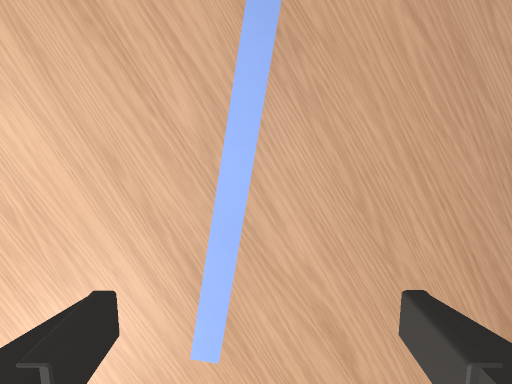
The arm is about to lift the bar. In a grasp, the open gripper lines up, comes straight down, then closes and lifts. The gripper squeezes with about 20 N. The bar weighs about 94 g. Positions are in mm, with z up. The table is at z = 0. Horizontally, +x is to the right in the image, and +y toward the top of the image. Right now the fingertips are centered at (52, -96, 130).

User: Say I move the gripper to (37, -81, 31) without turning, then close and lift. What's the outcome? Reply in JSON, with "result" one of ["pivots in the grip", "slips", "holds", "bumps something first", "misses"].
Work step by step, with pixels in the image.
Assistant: Open fingertips: (160, 200) and (305, 199)
Their height above the table: 31 mm
Way in: clear.
Between the pads: nothing. They close 6 mm short of it.
Answer: {"result": "misses"}
